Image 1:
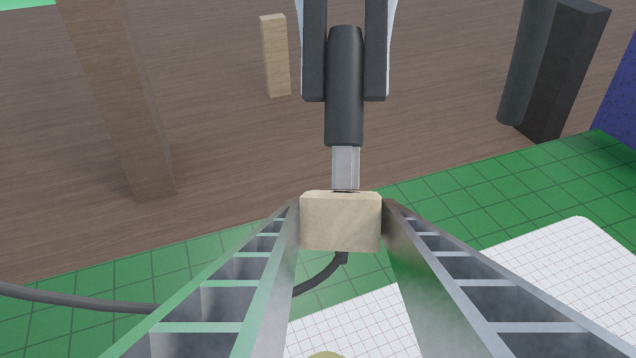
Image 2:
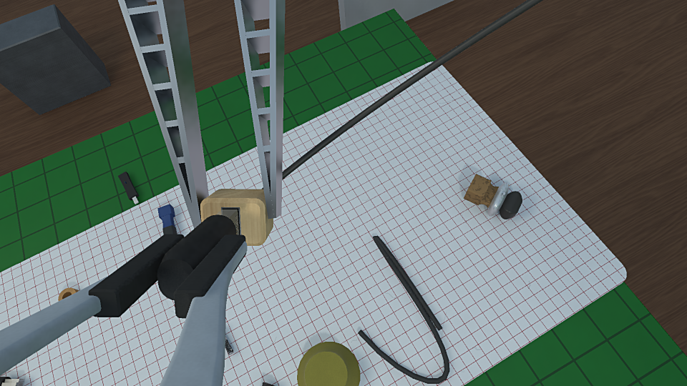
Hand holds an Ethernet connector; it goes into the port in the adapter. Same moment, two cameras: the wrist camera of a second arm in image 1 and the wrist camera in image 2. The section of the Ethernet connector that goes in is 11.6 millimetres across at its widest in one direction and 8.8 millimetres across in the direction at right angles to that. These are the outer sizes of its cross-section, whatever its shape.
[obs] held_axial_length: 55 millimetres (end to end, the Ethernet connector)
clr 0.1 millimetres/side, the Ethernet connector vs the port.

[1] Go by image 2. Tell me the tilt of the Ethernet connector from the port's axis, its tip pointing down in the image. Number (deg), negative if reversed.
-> 0
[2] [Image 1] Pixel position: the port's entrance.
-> (342,191)
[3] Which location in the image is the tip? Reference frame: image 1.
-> (342,189)
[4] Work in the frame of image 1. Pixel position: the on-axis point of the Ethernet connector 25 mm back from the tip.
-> (344,117)
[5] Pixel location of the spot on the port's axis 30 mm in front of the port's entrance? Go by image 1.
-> (344,105)
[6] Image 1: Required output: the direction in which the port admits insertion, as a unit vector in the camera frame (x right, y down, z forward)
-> [-0.02, 1.00, 0.01]
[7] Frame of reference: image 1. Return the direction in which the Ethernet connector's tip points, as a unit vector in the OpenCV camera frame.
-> [-0.02, 1.00, 0.01]
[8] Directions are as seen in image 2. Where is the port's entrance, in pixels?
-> (231,221)
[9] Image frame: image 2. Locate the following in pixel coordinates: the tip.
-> (230,222)
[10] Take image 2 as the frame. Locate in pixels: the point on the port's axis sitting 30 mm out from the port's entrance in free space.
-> (207,247)
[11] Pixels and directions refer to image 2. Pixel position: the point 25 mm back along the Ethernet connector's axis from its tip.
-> (210,243)
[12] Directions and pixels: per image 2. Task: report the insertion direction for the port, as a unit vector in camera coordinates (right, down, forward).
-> [0.01, -0.23, 0.97]
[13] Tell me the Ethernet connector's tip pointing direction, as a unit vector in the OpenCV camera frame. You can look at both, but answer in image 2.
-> [0.01, -0.23, 0.97]
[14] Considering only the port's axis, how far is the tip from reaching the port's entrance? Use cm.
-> 0.1 cm
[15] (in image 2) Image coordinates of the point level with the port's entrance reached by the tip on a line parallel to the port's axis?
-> (231,221)
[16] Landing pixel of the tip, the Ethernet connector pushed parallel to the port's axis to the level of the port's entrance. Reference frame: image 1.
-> (342,191)
